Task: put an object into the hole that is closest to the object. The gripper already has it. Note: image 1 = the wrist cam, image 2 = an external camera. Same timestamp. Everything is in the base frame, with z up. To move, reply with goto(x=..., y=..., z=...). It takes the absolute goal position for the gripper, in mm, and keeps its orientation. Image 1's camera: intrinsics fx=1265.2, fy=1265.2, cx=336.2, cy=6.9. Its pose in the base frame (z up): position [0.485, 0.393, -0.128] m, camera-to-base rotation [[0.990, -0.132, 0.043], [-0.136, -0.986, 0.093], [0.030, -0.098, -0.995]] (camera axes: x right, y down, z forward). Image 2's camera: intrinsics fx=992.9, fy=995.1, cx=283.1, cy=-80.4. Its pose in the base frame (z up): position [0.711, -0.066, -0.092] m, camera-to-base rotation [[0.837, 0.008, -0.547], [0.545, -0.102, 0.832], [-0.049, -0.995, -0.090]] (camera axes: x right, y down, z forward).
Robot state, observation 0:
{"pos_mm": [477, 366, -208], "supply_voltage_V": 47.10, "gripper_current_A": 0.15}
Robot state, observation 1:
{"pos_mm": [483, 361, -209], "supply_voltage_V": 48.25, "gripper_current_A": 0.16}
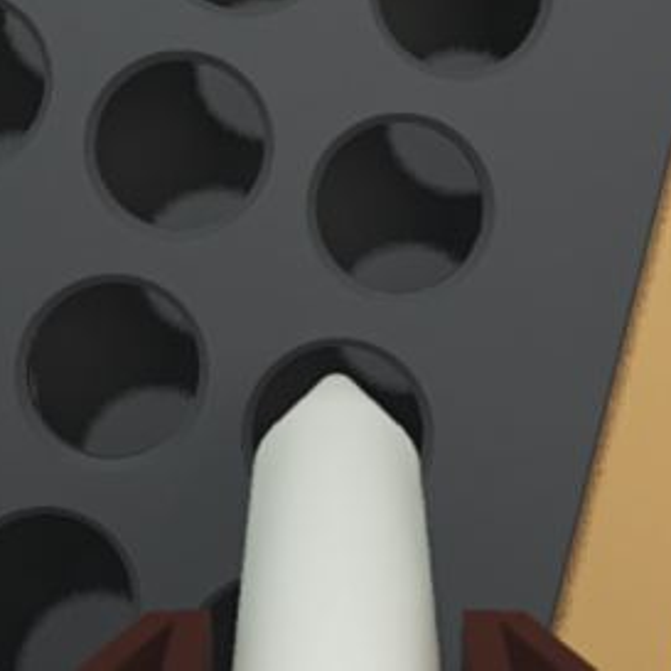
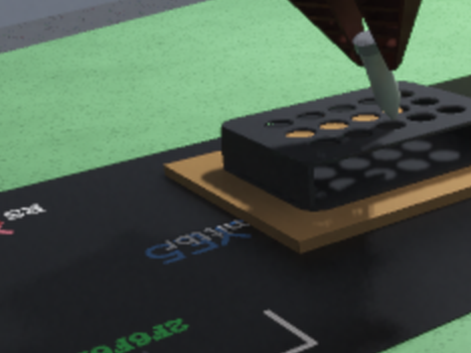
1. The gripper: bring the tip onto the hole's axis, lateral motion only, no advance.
goto(x=483, y=357, z=-209)
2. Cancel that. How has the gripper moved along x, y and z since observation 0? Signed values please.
[6, -5, -1]
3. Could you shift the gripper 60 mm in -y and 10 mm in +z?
goto(x=483, y=301, z=-199)
